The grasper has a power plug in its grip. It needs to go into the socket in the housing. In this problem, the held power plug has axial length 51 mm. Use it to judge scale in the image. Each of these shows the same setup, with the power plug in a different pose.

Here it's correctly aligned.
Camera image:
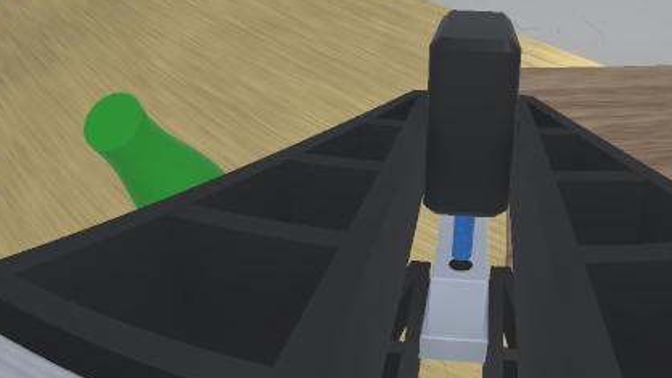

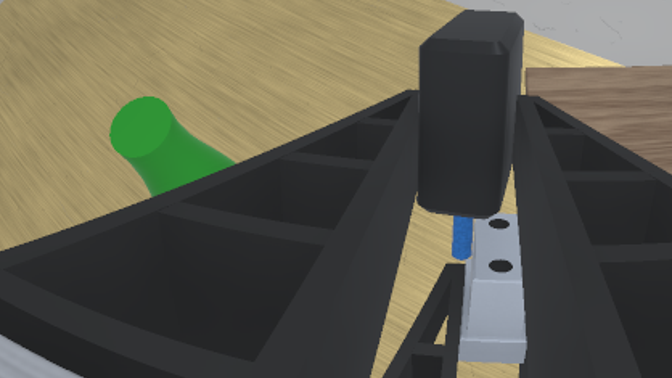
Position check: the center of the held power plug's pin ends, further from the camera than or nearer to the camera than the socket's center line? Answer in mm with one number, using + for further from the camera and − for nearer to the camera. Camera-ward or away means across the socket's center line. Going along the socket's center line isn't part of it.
0.2
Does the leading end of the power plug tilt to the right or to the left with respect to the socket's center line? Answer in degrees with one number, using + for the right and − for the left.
1.0
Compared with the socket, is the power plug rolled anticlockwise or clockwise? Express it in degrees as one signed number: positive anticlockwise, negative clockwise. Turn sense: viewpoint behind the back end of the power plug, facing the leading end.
-8.7
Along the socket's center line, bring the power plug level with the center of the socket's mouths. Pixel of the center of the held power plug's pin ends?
(468, 240)
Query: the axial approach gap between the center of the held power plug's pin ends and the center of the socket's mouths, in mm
1.9

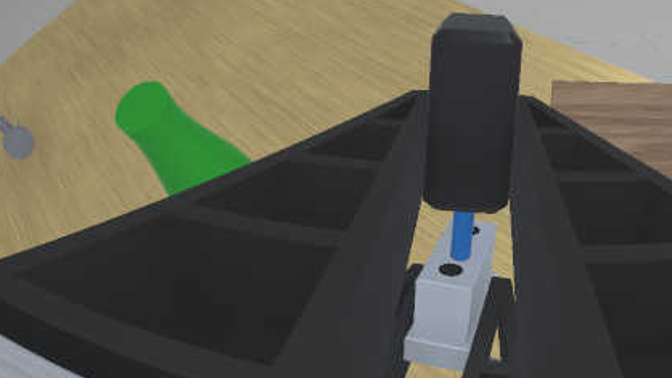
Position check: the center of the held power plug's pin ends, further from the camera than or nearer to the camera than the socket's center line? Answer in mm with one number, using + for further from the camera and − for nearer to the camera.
0.2
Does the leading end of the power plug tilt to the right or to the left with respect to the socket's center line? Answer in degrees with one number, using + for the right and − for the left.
-0.3
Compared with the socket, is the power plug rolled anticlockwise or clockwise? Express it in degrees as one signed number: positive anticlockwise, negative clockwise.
10.4
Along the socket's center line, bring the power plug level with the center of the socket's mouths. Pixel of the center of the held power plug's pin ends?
(460, 248)
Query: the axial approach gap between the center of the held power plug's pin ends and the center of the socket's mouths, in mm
3.1

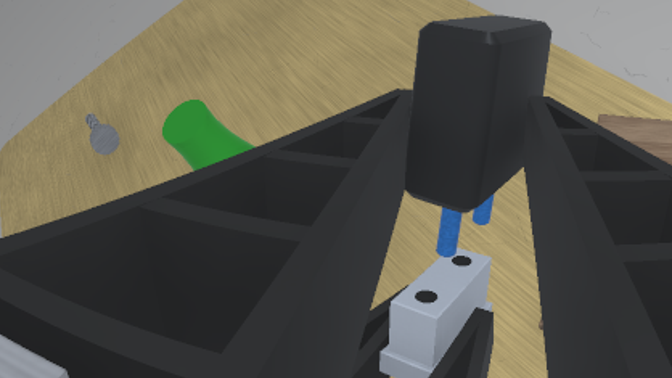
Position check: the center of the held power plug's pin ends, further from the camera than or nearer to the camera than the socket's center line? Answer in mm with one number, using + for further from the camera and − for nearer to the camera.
-3.2
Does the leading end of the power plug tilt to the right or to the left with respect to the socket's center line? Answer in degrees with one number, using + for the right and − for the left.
-3.2
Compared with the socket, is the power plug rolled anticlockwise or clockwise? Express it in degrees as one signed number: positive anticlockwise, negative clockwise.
0.0
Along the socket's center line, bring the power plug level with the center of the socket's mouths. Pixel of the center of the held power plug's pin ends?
(459, 286)
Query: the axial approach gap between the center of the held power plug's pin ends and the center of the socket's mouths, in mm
14.5

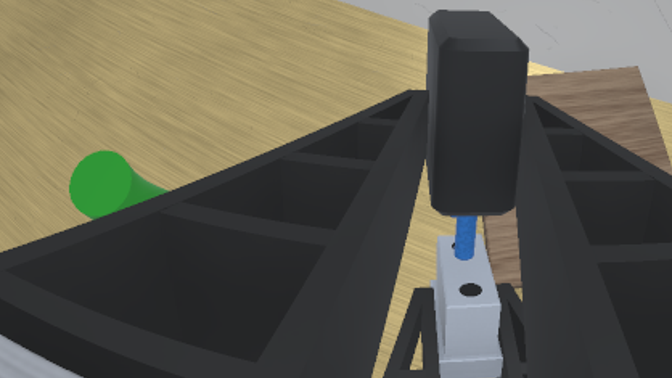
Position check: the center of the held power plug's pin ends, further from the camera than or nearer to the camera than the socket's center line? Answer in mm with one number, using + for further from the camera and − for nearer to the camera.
-1.1
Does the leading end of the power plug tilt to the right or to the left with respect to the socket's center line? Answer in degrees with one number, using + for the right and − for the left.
-1.8
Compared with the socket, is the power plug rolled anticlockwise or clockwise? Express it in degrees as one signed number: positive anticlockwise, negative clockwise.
-0.2
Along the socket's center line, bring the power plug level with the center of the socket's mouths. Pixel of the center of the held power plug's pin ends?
(458, 269)
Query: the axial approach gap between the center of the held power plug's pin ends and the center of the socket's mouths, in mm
10.3

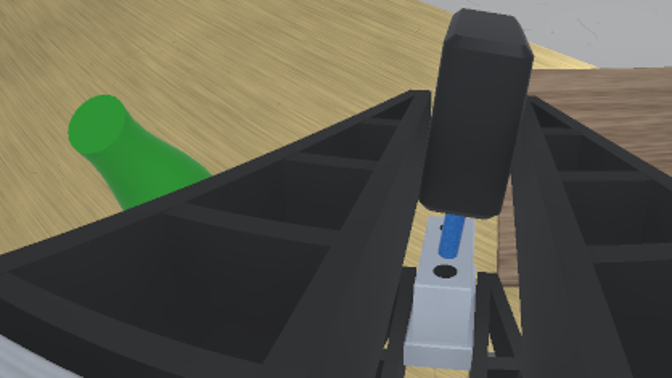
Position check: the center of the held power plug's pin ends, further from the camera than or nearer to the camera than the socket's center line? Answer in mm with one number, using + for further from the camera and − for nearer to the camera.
2.6
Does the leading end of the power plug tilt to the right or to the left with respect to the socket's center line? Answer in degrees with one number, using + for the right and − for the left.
-6.5
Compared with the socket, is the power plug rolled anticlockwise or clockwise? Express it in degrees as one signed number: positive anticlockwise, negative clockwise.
0.0
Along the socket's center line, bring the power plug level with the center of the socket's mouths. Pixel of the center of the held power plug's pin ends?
(449, 242)
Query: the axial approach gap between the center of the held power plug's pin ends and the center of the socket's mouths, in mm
2.7

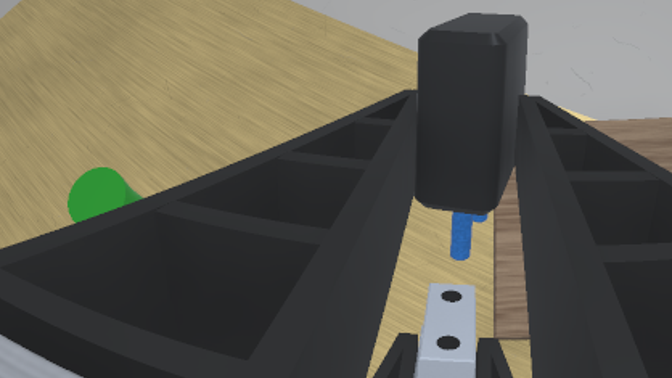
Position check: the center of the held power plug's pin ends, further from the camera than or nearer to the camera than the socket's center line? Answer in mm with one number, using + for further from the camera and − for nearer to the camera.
6.0
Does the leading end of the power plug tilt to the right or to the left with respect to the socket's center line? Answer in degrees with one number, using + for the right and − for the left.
0.8
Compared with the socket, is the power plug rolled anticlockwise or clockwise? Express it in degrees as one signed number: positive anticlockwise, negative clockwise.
-12.8
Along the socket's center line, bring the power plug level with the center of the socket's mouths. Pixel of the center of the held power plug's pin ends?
(463, 304)
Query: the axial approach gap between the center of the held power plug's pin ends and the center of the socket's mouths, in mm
20.1

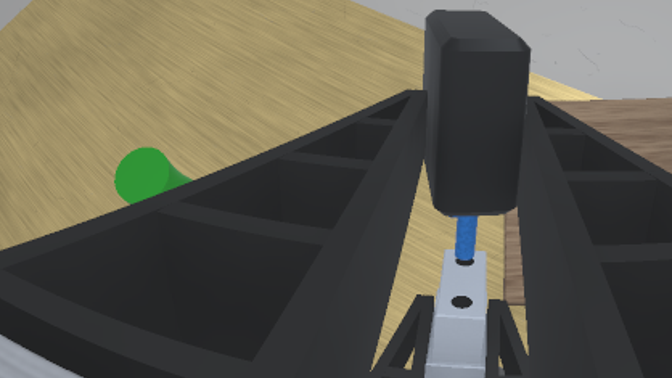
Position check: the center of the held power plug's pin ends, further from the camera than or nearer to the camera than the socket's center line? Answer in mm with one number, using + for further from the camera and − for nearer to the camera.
-8.2
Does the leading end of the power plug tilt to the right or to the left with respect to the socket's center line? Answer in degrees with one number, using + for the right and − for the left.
0.0
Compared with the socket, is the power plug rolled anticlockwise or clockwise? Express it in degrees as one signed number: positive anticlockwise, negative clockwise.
10.4
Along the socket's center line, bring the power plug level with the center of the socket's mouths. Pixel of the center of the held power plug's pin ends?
(453, 298)
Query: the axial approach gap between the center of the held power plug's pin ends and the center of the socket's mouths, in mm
19.7
